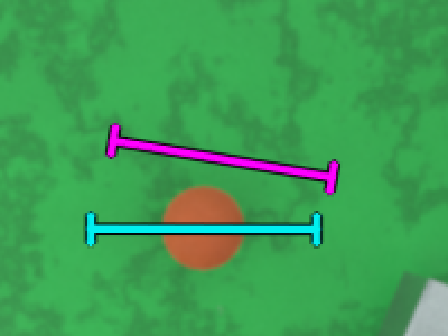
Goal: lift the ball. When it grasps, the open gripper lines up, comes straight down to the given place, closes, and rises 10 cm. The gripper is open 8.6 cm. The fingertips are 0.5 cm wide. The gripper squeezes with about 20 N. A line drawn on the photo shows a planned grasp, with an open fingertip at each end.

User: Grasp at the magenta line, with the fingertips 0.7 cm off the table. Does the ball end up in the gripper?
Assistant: No
